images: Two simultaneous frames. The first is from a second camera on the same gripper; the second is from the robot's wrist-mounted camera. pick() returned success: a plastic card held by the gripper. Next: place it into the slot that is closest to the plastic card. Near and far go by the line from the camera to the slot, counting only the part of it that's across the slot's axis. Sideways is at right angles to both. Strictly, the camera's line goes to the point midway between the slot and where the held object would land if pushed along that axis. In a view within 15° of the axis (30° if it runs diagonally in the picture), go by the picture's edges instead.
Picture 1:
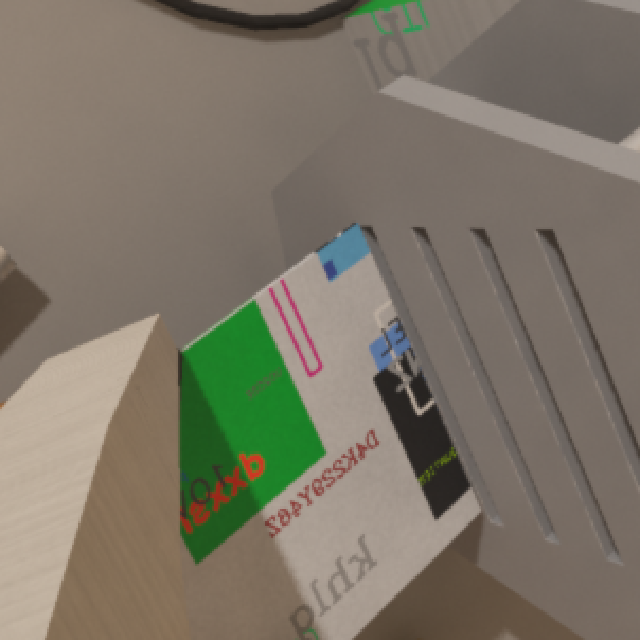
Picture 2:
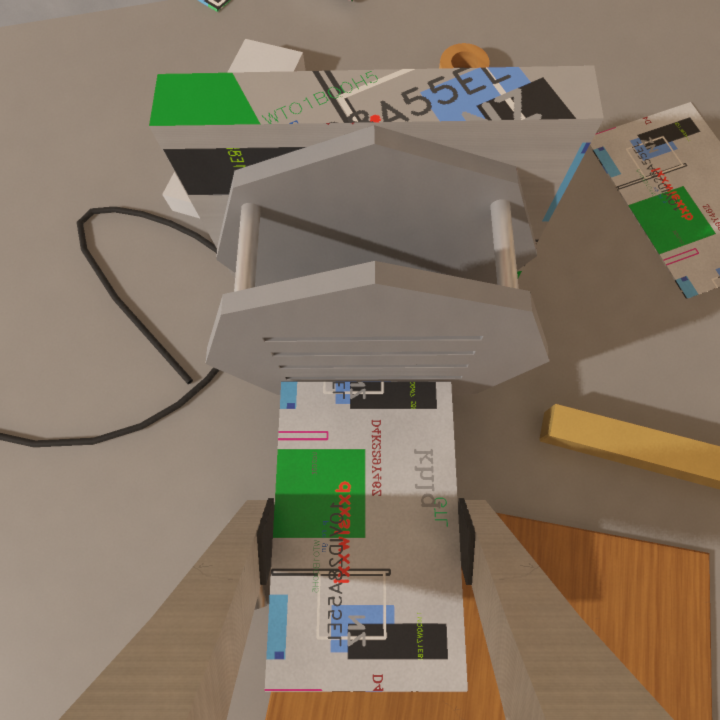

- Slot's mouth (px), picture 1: x=433, y=381
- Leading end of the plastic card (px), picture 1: x=421, y=371
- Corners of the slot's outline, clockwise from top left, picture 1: x=359, y=226, x=371, y=227, x=503, y=525, x=490, y=521
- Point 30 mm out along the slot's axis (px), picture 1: x=298, y=498
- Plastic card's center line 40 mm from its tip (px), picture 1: x=234, y=532
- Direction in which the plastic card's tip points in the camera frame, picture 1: [0.74, -0.49, 0.46]
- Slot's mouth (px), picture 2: x=373, y=377
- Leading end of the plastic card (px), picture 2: x=366, y=381
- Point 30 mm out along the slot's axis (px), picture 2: x=373, y=473
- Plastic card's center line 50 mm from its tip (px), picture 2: x=366, y=547
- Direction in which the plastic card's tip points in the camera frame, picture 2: [0.00, -0.95, 0.32]
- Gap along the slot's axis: 1 mm
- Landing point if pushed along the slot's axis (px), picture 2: x=366, y=378
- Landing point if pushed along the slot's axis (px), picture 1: x=425, y=368
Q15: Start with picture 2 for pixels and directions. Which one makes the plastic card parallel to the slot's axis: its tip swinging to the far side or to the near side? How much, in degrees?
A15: 0°
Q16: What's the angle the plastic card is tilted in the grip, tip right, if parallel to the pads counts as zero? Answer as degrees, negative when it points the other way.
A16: 0
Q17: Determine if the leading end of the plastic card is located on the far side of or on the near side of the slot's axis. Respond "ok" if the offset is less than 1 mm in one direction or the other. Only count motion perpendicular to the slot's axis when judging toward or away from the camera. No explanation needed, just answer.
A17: ok
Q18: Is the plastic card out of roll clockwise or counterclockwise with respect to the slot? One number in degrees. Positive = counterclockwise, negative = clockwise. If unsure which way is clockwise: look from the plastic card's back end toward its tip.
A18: -1
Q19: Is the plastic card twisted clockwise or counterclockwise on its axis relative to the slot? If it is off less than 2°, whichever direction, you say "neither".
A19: neither
